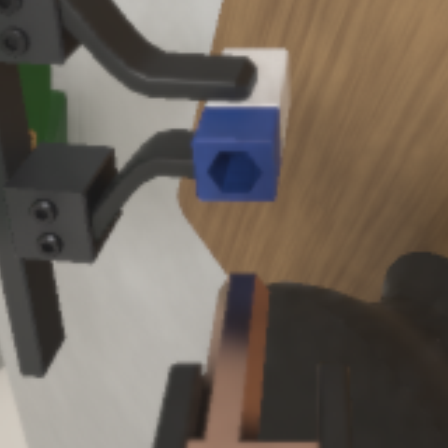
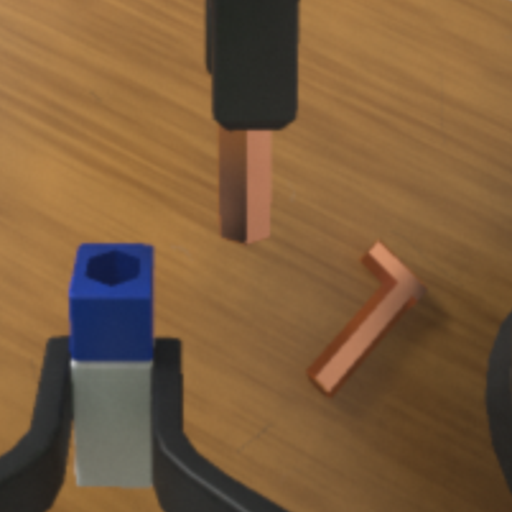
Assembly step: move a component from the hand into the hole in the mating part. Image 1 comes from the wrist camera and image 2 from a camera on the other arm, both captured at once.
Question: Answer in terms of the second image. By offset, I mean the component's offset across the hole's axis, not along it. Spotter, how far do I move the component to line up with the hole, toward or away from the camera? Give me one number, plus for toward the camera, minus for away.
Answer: +1.7 mm

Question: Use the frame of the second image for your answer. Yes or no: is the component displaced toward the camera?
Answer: No

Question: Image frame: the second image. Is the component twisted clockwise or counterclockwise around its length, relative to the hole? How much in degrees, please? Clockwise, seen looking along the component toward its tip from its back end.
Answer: 0°

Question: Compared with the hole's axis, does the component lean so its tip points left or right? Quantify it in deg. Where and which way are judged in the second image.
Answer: right, 1°

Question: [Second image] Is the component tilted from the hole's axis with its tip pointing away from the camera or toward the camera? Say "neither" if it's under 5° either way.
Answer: neither

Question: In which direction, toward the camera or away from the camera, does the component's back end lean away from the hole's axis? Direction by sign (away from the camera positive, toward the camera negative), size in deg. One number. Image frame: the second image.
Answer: 2

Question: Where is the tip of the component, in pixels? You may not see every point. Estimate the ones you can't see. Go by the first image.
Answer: [244, 289]

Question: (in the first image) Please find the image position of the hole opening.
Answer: [234, 172]

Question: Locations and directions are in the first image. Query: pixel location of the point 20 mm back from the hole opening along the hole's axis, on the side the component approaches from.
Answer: [216, 249]

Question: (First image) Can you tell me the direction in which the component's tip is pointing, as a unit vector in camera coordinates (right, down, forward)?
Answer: [0.01, -0.38, 0.92]

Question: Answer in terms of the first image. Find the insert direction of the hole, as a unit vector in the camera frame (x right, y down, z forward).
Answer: [0.05, -0.40, 0.91]

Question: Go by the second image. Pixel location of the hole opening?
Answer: [113, 267]

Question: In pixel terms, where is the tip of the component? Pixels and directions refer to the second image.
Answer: [243, 232]

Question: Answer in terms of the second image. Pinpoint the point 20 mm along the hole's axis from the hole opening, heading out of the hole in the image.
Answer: [110, 149]

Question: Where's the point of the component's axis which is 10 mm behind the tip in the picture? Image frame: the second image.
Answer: [243, 172]

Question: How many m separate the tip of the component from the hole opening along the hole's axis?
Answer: 0.0055 m

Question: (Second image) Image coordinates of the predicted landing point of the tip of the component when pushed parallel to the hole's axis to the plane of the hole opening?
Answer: [242, 263]

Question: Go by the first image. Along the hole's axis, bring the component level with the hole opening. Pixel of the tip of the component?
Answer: [247, 267]
